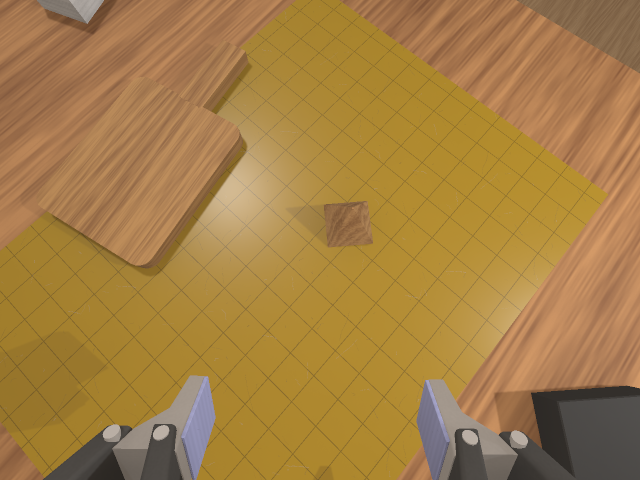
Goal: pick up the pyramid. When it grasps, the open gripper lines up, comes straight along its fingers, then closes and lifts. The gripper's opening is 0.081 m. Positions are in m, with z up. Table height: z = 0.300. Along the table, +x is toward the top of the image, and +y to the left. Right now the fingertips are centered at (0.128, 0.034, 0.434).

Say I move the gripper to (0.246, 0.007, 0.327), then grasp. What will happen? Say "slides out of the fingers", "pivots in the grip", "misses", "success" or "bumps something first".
success

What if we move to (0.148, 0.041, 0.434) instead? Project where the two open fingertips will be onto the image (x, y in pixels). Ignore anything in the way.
(198, 343) and (399, 347)

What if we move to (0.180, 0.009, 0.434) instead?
(280, 264) and (469, 267)
